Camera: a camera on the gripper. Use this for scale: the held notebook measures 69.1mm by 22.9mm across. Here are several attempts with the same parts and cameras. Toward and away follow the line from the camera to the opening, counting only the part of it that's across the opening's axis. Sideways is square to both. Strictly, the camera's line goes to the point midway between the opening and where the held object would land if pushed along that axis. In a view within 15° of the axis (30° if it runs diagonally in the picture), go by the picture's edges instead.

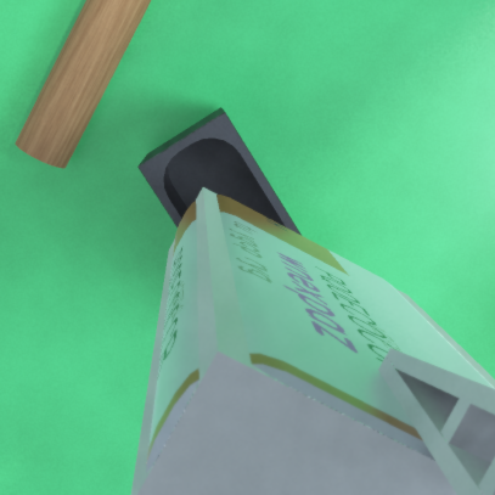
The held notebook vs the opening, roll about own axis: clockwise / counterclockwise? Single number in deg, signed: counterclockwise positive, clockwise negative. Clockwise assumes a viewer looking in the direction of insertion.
+29.7
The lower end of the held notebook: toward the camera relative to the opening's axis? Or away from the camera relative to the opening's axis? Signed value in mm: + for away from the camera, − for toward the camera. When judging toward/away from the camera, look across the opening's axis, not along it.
+9.1
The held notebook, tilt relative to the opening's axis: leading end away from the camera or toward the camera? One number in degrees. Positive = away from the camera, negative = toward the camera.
+0.1

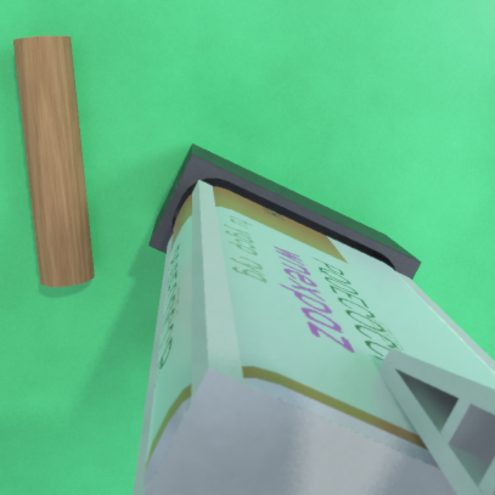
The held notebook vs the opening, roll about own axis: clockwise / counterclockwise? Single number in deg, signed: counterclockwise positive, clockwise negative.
0.0
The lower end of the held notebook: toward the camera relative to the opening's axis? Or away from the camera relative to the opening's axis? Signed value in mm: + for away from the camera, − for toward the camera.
+0.1
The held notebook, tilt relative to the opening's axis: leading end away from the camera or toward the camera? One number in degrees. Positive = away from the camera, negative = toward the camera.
-1.6

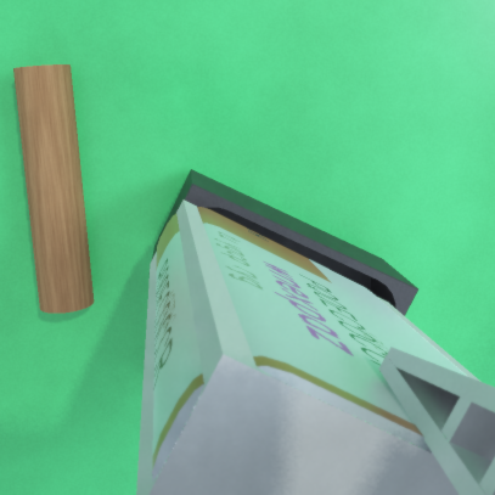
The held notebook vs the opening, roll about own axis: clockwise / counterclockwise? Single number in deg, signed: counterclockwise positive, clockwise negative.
-2.0
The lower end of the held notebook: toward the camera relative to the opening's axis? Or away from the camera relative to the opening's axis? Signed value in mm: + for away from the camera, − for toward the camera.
-4.3
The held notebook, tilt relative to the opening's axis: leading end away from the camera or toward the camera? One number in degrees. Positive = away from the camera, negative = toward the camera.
+0.1

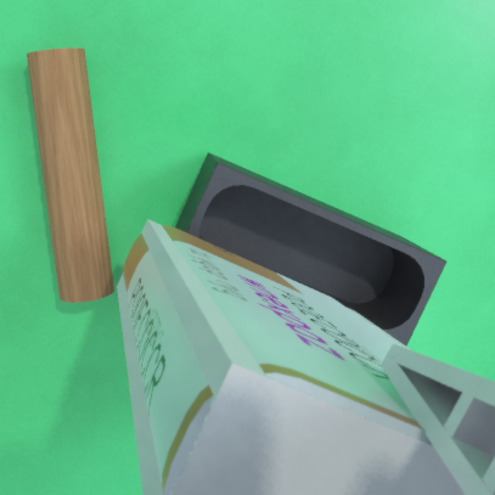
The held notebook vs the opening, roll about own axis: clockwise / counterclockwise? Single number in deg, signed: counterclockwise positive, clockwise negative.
-1.7
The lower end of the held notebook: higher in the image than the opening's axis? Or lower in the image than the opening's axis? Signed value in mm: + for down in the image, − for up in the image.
+10.1
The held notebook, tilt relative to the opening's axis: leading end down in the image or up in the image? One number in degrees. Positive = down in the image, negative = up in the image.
+2.4

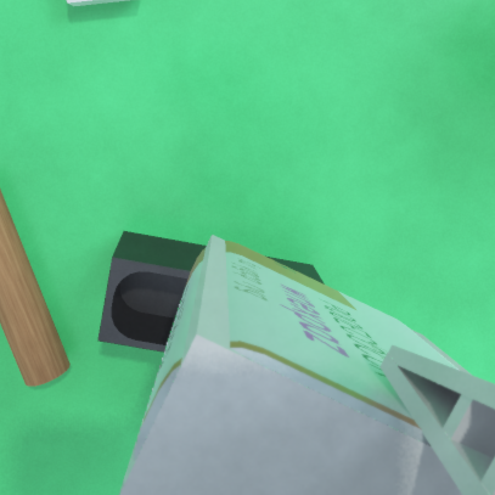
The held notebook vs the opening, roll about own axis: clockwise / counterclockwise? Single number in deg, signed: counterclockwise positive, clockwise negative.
-14.7
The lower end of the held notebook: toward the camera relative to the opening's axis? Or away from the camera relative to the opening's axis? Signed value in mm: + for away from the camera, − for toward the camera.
-7.4
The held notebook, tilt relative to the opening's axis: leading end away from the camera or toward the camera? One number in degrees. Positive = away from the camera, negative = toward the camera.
+8.5
